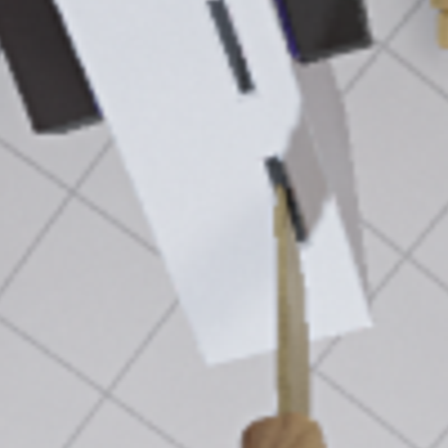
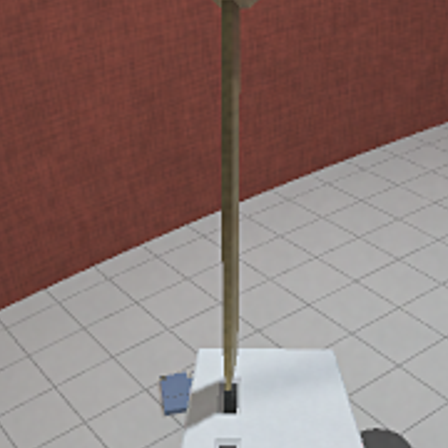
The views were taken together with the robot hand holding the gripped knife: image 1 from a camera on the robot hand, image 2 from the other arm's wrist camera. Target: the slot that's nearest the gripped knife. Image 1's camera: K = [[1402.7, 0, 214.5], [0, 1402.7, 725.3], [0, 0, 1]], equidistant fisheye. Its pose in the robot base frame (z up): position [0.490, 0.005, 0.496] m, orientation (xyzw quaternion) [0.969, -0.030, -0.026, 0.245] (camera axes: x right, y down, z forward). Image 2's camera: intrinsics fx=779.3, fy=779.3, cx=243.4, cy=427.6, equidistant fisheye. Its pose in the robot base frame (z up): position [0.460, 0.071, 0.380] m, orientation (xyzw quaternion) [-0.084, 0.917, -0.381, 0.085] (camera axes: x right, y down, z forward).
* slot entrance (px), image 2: (230, 394)
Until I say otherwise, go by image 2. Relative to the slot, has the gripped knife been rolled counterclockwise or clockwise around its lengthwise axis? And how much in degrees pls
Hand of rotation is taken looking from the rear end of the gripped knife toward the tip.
clockwise, 4°
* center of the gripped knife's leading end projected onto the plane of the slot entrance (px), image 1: (289, 217)
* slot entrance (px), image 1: (285, 202)
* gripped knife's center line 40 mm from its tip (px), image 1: (294, 382)
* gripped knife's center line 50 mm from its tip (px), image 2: (231, 68)
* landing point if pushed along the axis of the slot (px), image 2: (231, 389)
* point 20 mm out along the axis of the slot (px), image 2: (229, 276)
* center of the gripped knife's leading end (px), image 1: (289, 225)
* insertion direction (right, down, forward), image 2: [0.00, 0.91, 0.41]
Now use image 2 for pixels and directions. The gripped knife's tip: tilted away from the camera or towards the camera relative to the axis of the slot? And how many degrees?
away, 1°
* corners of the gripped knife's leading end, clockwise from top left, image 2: (232, 361), (236, 362), (230, 390), (225, 390)
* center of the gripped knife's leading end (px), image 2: (231, 375)
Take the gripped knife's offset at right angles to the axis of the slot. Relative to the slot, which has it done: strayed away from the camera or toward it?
away
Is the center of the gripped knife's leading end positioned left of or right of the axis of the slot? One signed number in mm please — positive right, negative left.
0
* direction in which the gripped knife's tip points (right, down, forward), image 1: [0.03, -0.75, 0.67]
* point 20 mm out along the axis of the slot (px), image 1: (288, 273)
